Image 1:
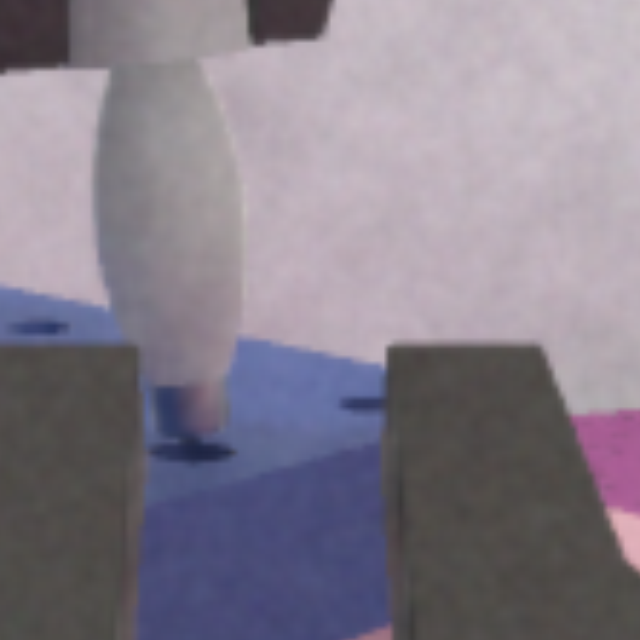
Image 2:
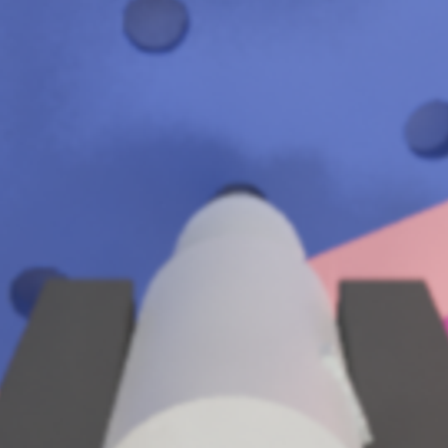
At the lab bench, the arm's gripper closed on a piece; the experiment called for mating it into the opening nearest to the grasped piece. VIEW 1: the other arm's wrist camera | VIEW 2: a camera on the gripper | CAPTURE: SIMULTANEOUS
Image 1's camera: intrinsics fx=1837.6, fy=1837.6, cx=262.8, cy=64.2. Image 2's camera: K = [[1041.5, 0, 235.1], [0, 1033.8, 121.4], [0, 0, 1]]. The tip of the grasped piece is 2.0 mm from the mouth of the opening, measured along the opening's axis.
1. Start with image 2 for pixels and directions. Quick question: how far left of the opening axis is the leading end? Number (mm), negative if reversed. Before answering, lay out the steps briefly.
Leading end at (240,218), opening at (238,213)
Gap along the axis ≈ 2.0 mm
Pushed straight in, it lands at (238,213)
Its miss has a component of 0.1 px left
Scale that way ≈ 8.08 px/mm
Offset = 0.1 / 8.08 = 0.0 mm
Answer: 0.0

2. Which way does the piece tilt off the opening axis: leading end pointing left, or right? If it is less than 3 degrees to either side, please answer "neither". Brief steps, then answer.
Leading end at (240,218)
50 mm back along its center line: (234,411)
If it were straight, that would be at (310,437)
The difference has a component of 63.9 px left
At about 13.31 px/mm, that's 63.9 / 13.31 = 4.8 mm
Its rear end leans asin(4.8 / 50) = 6° that way, so its leading end points right
Answer: Right

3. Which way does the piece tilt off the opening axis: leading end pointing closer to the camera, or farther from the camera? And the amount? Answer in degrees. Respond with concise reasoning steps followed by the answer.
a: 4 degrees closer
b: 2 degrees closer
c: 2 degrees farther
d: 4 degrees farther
Leading end at (240,218)
50 mm back along its center line: (234,411)
If it were straight, that would be at (310,437)
The difference has a component of 45.0 px closer to the camera
At about 11.76 px/mm, that's 45.0 / 11.76 = 3.8 mm
Its rear end leans asin(3.8 / 50) = 4° that way, so its leading end points farther from the camera
Answer: d

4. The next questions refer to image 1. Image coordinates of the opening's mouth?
(191,450)

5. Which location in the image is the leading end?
(192,428)

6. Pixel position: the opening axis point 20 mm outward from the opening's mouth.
(196,231)

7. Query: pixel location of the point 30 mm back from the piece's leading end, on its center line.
(158,100)

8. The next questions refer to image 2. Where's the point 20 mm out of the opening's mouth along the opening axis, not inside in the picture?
(258,275)

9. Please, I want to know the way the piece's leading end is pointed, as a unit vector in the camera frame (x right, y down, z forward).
[0.01, -0.20, 0.98]

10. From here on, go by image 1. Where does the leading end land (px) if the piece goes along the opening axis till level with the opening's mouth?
(191,450)
